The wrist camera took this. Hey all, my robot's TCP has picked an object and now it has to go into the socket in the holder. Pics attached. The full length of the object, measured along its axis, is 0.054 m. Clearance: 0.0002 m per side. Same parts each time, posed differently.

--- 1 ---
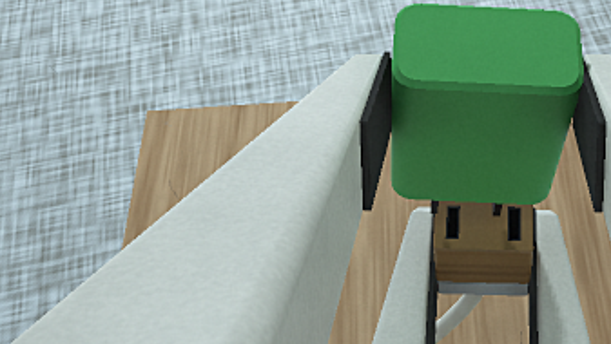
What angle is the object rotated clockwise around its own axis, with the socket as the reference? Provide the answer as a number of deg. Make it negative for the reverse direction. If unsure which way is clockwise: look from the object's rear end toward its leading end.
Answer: -1
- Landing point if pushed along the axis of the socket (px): [465, 209]
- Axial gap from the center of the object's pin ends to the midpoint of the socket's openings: 3.5 mm

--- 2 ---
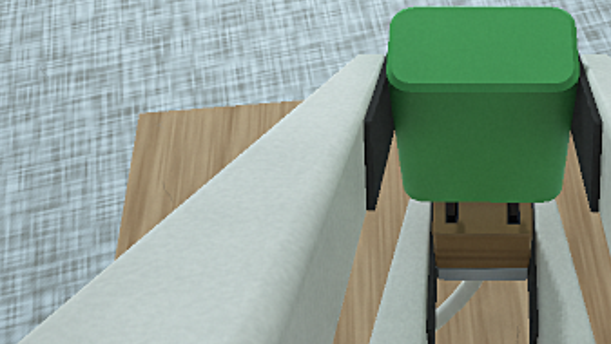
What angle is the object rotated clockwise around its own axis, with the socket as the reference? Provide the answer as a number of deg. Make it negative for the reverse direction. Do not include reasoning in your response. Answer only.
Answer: 0
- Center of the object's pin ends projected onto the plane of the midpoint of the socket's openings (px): [482, 207]
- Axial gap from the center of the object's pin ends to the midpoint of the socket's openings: 2.3 mm

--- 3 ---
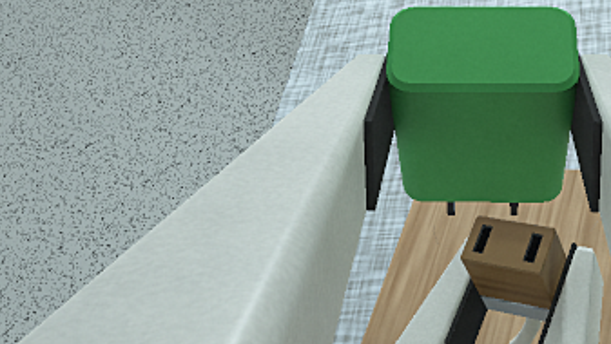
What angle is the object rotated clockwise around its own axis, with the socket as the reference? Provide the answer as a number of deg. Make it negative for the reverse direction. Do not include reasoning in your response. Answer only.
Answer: -19
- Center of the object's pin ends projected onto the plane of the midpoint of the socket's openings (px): [514, 270]
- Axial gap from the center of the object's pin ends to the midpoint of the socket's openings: 27.2 mm

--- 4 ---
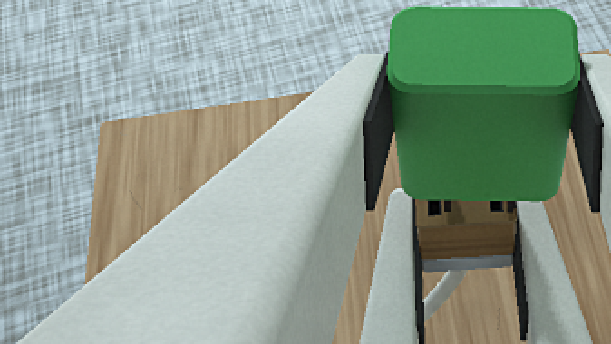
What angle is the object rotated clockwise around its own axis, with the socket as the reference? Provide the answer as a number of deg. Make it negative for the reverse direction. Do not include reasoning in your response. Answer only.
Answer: 4
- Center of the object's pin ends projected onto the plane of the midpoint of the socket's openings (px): [479, 199]
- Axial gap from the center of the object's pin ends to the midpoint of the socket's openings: 0.2 mm

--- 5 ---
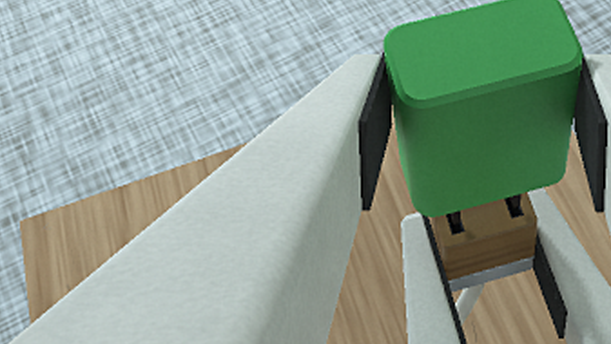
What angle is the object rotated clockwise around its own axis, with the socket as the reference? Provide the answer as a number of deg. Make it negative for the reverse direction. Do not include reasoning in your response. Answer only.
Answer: 0
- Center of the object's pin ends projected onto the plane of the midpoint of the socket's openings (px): [482, 208]
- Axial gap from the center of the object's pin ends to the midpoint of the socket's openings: 2.7 mm

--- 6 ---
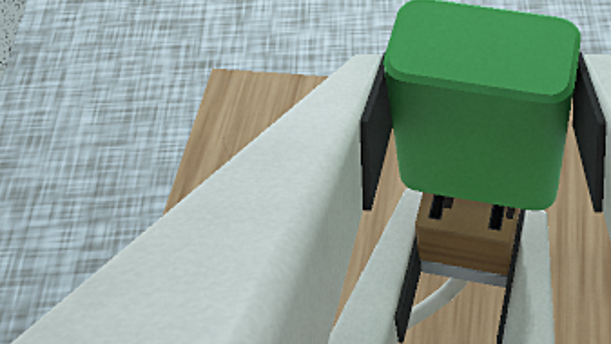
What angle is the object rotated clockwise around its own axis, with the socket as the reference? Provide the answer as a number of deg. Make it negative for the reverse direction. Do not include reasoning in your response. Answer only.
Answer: 0
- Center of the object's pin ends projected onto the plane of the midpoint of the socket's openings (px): [481, 211]
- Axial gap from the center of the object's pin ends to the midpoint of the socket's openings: 4.9 mm

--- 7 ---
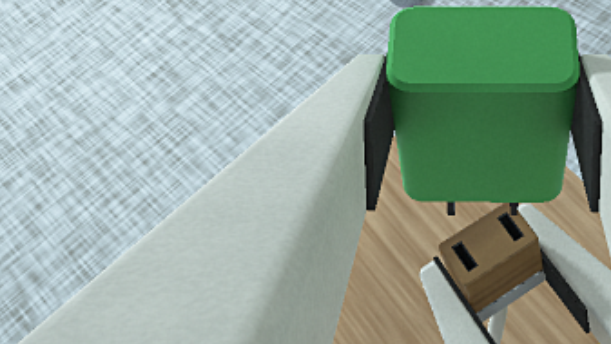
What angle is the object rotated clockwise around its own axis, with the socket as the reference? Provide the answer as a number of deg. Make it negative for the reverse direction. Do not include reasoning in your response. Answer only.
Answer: 33
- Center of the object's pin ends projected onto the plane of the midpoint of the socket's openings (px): [496, 255]
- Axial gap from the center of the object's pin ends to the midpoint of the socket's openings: 26.1 mm

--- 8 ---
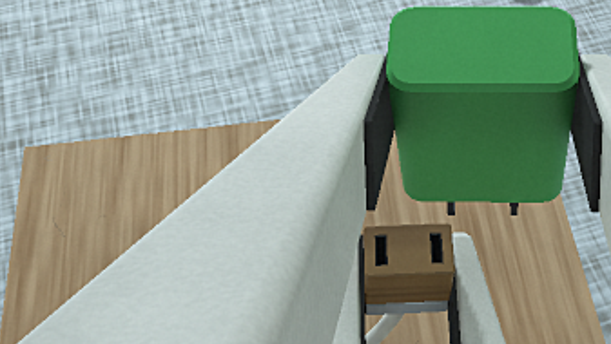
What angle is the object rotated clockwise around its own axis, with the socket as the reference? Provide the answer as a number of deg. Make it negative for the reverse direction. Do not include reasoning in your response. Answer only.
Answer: 6
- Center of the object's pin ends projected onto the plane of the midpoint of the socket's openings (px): [470, 257]
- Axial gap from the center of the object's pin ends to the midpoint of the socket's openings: 27.2 mm
